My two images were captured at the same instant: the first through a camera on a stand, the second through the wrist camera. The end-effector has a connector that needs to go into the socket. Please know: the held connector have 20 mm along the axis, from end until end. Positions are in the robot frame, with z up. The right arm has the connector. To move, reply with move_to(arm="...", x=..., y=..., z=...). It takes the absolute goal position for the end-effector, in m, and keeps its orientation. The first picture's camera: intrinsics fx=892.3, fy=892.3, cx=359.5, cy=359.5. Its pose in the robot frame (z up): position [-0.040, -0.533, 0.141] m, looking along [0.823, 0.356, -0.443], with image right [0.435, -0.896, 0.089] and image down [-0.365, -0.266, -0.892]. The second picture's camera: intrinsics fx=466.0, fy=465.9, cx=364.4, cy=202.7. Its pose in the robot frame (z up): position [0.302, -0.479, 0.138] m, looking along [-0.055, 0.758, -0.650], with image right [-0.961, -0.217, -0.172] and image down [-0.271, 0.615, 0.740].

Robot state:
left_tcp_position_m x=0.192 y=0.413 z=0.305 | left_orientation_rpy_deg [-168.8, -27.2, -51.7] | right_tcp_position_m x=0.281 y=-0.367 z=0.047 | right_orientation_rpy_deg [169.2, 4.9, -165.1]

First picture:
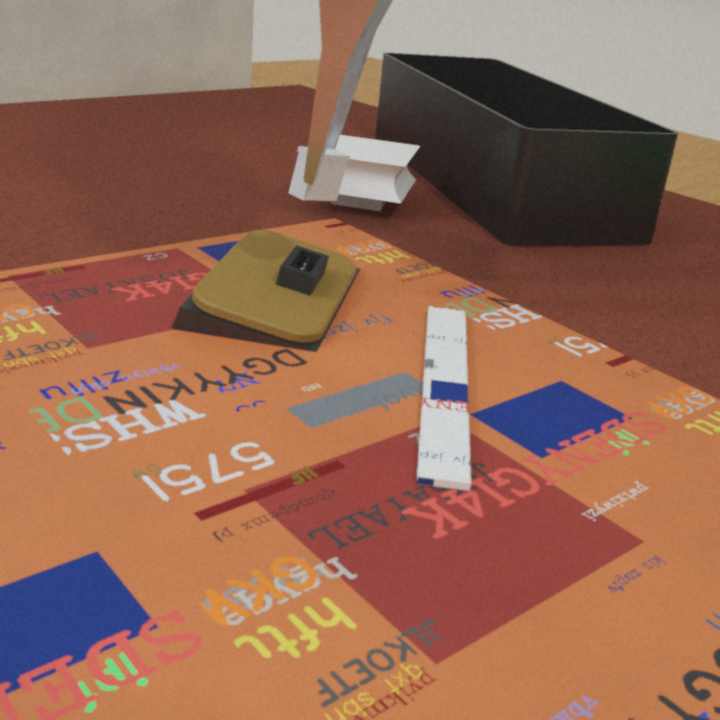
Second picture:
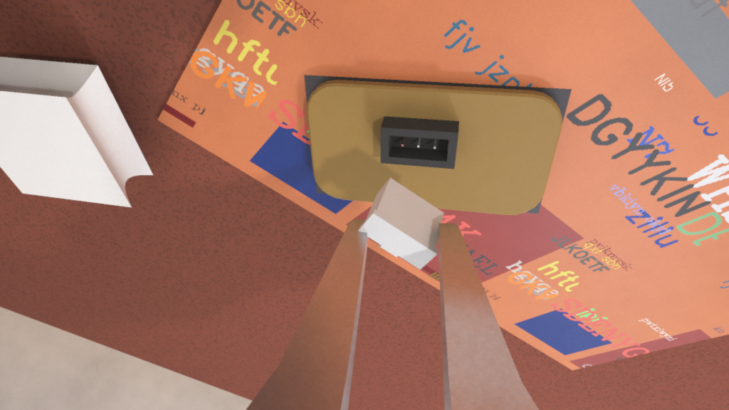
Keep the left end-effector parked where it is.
move_to(arm="left", x=0.192, y=0.413, z=0.305)
